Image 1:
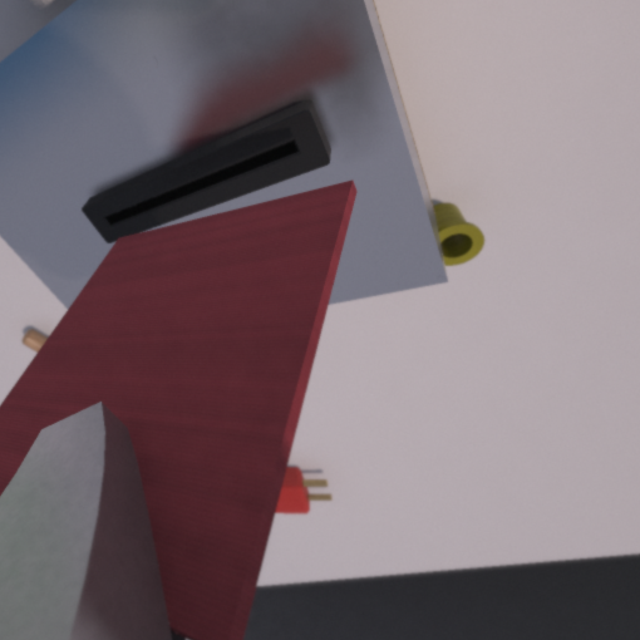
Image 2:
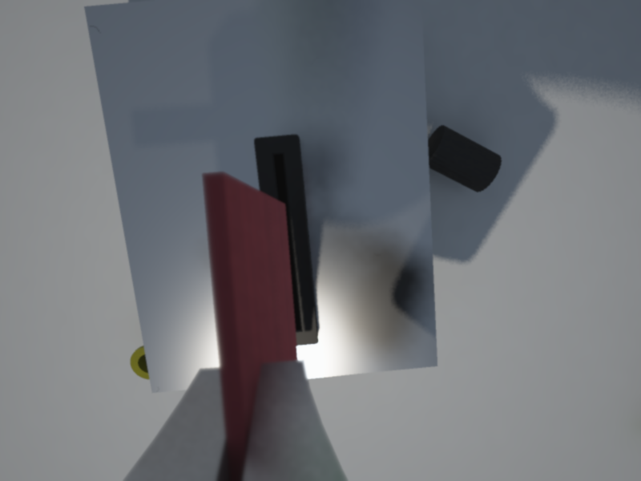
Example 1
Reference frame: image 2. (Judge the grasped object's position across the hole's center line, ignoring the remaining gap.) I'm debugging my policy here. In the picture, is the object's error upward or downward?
Downward
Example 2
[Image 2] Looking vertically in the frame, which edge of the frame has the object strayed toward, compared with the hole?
The bottom edge
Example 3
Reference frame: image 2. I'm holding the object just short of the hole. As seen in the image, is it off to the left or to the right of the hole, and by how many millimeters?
To the right, 2 mm
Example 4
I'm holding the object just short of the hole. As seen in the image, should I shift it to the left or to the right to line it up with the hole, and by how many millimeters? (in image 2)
To the left, 2 mm
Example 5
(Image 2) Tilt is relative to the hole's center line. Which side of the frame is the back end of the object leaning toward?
Left
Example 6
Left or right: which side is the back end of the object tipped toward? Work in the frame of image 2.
Left
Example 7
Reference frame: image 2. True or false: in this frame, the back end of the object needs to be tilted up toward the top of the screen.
False
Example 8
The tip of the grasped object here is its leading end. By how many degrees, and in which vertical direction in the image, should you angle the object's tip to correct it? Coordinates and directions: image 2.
8° up
